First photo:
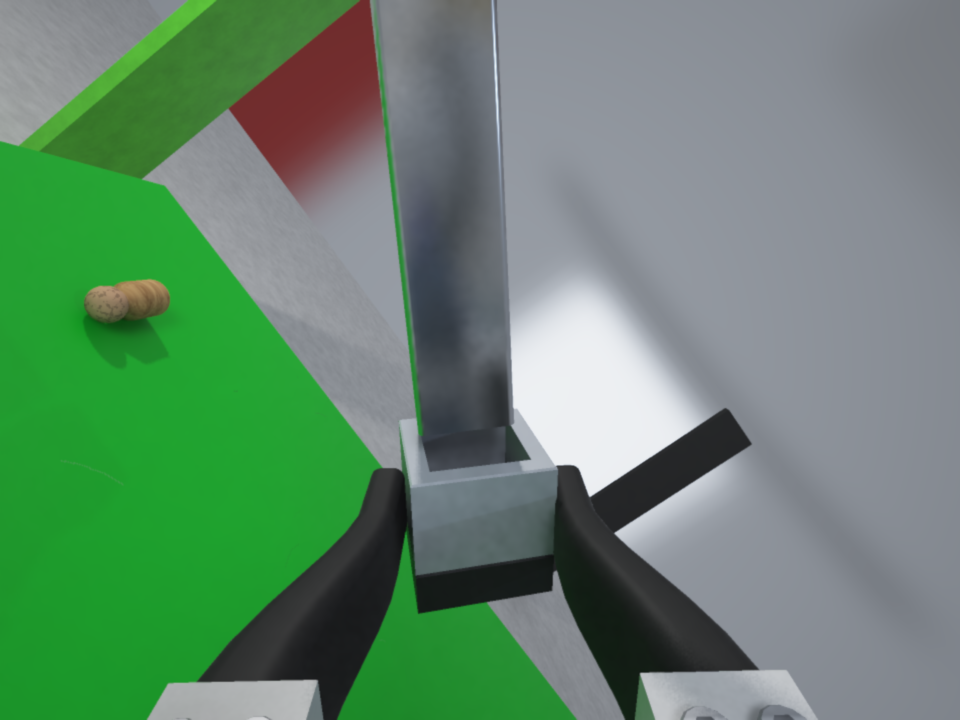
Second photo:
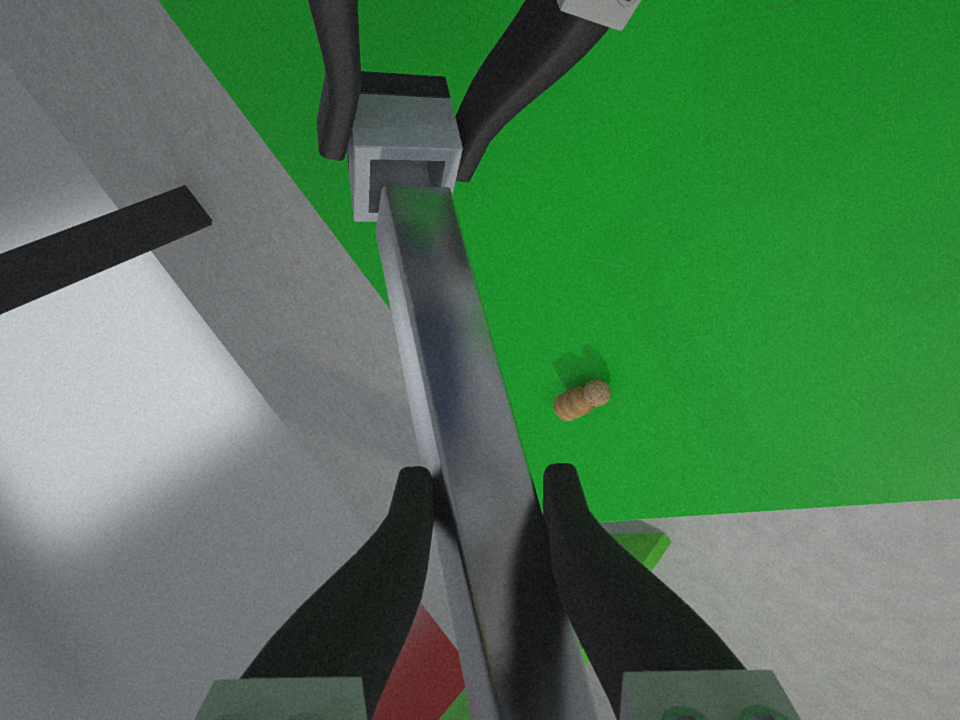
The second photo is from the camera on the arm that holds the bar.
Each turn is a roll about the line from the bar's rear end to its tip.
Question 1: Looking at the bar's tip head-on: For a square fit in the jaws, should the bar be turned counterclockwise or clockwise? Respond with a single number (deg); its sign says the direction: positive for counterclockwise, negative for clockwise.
-17
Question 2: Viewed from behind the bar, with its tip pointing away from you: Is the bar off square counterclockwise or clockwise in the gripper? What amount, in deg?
clockwise, 17°
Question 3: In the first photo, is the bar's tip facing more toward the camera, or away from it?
away
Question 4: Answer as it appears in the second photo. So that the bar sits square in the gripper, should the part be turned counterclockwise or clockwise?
counterclockwise
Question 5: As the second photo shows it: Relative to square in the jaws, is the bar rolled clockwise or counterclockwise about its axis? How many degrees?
clockwise, 17°
